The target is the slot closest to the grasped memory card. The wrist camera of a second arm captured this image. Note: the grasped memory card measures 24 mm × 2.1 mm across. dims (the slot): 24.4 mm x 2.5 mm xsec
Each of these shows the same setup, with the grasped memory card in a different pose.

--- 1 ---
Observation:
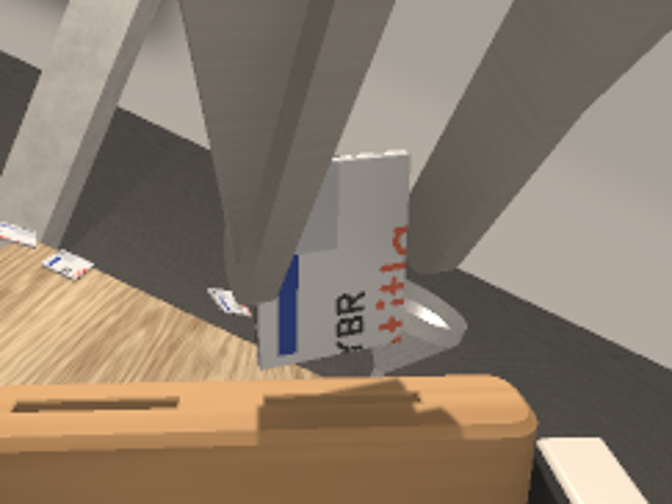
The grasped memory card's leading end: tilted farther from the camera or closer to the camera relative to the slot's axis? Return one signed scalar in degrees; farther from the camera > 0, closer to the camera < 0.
2
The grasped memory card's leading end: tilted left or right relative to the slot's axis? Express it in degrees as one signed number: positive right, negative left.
1
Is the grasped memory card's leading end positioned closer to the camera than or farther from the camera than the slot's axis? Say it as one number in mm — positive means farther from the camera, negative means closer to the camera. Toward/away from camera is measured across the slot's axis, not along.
4
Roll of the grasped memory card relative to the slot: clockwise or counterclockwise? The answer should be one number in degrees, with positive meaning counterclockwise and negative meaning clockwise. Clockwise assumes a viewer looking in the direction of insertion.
17
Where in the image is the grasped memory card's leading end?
(331, 352)
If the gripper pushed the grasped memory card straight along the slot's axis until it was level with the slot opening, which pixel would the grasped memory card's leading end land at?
(330, 384)
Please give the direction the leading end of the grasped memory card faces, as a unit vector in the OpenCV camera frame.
[0.00, 0.96, 0.29]
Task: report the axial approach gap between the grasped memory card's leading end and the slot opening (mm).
6 mm

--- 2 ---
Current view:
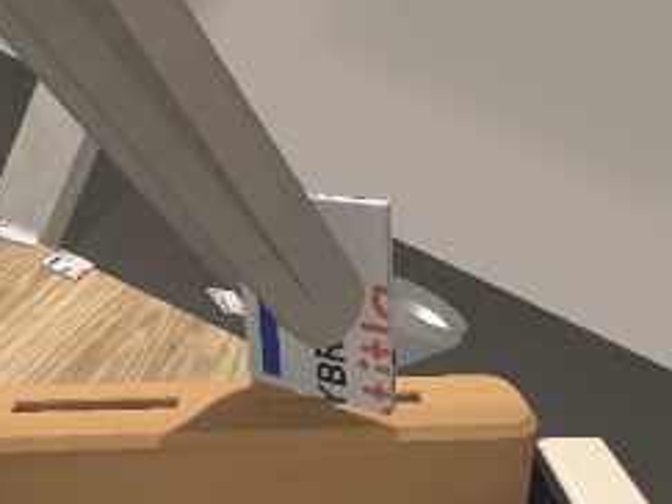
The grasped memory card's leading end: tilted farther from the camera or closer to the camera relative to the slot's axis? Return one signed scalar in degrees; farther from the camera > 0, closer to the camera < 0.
1
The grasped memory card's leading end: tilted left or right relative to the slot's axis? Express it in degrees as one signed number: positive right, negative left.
4
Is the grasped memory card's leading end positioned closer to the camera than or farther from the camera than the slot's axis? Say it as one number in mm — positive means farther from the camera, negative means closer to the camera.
-1
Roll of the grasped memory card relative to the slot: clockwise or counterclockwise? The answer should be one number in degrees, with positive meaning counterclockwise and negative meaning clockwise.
-32
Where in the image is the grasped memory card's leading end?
(319, 393)
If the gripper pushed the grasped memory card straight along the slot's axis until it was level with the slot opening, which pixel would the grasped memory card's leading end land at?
(319, 401)
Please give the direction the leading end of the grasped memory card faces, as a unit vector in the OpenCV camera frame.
[0.06, 0.96, 0.26]
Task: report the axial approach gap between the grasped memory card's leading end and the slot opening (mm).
1 mm

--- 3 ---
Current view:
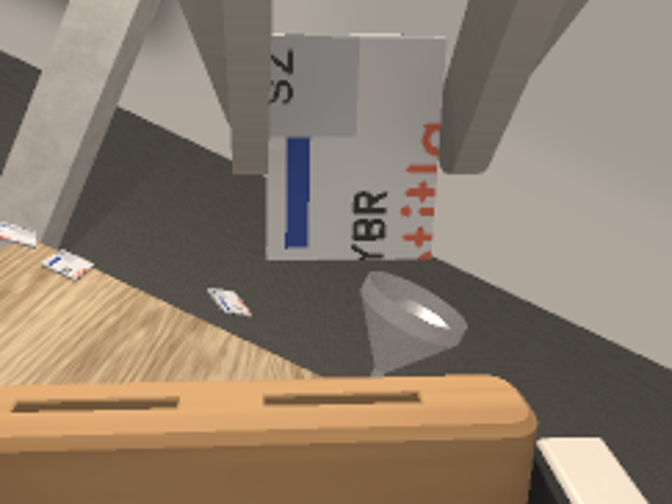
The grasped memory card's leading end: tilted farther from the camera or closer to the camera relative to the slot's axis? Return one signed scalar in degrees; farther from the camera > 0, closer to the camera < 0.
0
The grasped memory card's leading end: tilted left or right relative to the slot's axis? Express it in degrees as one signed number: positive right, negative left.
0
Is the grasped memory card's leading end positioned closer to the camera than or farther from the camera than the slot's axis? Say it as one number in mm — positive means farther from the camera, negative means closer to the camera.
0
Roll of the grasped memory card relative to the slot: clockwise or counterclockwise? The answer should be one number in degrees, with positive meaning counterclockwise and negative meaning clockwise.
0
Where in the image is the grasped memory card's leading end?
(348, 257)
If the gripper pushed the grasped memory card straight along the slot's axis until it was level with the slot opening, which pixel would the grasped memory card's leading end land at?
(342, 398)
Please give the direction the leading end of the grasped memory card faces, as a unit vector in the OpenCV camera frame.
[-0.02, 0.97, 0.26]
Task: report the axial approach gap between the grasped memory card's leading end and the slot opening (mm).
23 mm

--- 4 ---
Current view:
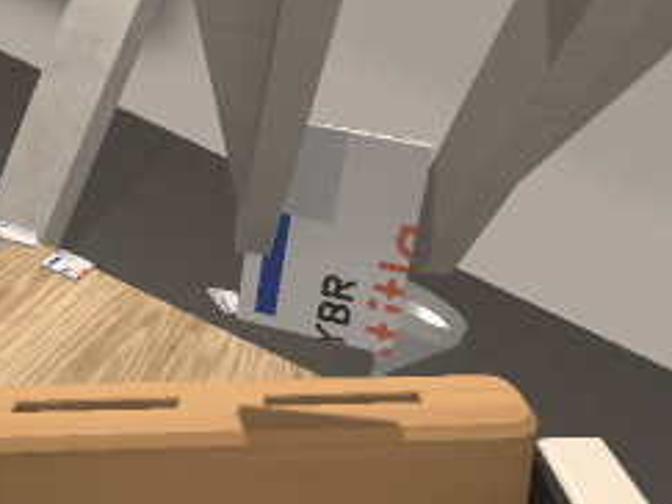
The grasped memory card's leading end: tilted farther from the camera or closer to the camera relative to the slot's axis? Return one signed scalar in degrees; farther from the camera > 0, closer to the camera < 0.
-1
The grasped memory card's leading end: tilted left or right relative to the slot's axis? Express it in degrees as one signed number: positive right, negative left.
-8
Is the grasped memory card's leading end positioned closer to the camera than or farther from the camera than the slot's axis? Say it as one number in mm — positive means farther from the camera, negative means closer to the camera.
0
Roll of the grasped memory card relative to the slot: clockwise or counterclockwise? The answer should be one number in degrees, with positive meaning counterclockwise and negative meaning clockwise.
-16
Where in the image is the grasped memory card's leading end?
(312, 334)
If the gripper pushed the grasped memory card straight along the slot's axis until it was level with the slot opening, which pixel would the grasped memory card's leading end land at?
(311, 395)
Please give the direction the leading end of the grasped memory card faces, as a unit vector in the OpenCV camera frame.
[-0.15, 0.96, 0.24]
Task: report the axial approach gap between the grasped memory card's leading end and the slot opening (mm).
11 mm

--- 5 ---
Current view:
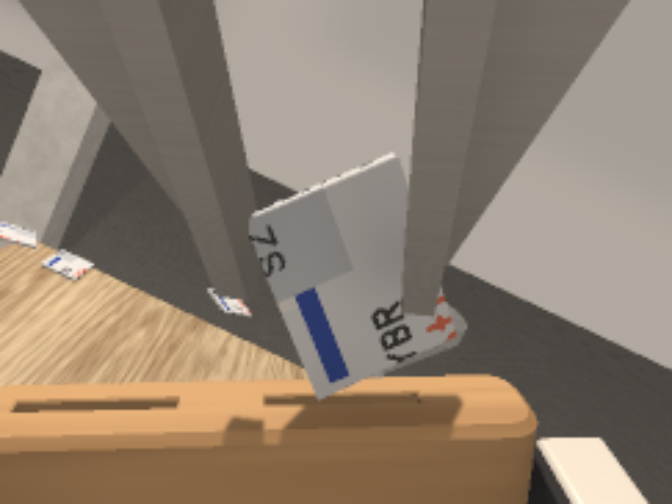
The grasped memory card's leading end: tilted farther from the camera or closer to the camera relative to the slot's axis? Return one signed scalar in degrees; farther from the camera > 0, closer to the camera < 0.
7
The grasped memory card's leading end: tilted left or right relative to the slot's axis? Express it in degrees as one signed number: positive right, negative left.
20
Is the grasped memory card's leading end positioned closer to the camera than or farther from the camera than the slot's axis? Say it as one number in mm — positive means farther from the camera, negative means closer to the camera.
3
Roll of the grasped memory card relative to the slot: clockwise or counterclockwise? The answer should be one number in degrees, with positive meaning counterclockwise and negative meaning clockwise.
9
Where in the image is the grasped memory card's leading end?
(386, 365)
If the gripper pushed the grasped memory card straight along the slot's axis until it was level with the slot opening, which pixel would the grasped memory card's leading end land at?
(385, 390)
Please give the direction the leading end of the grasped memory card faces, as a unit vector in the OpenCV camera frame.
[0.34, 0.89, 0.31]
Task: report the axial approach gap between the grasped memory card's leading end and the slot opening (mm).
4 mm
